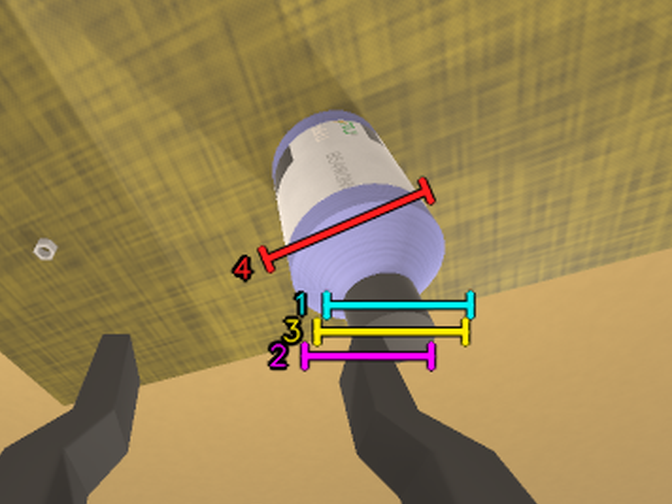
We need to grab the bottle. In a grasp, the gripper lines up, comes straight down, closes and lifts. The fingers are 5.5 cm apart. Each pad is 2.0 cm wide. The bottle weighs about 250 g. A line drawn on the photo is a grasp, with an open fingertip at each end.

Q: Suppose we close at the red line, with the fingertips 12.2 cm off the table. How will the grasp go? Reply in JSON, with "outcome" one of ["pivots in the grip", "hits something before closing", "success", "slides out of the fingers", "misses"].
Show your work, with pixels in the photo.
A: Open fingertips: (266, 259) and (426, 190)
Way in: clear.
Between the pads: nothing. They close 1.7 cm to the side of it.
Answer: {"outcome": "misses"}
